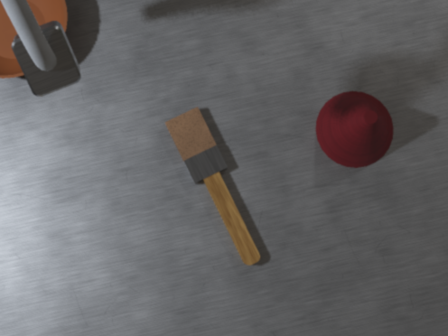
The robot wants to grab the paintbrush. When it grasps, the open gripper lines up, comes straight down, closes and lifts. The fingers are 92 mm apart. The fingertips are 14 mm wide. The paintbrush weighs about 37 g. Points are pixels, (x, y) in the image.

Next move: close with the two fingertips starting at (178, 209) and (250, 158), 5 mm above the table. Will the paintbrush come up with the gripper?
Yes.
